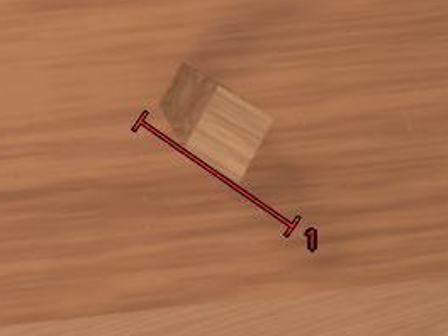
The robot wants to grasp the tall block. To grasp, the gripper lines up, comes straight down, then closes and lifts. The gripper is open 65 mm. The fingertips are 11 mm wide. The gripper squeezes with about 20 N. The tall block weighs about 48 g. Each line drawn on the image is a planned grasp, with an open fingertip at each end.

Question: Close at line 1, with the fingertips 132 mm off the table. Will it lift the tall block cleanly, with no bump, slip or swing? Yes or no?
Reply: No
